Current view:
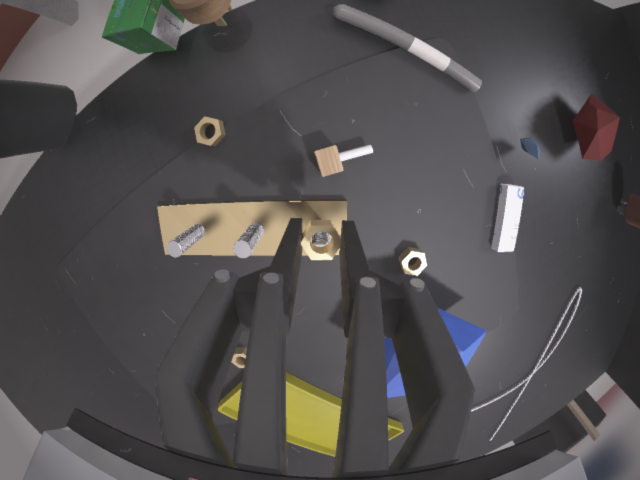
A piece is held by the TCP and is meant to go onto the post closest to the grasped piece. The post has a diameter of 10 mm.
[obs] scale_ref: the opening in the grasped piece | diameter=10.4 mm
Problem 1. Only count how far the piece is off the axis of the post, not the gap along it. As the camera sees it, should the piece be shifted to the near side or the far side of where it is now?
the far side
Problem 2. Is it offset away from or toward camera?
Toward
